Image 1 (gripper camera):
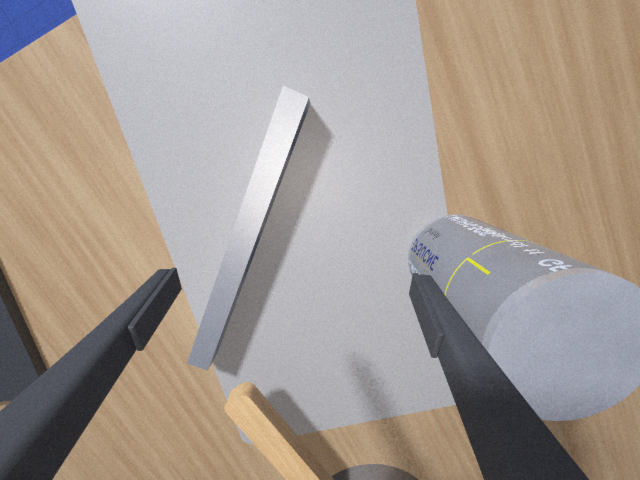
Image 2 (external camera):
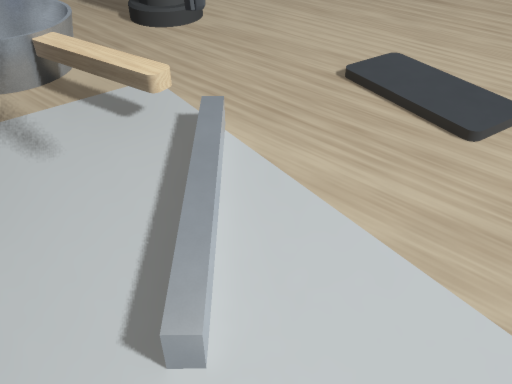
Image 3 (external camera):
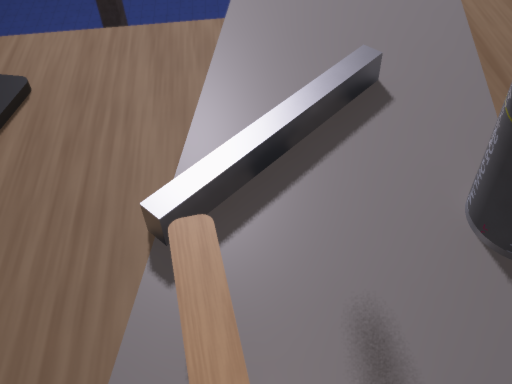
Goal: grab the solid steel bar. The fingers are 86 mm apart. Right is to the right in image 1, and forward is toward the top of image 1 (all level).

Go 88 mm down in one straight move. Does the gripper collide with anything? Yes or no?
No
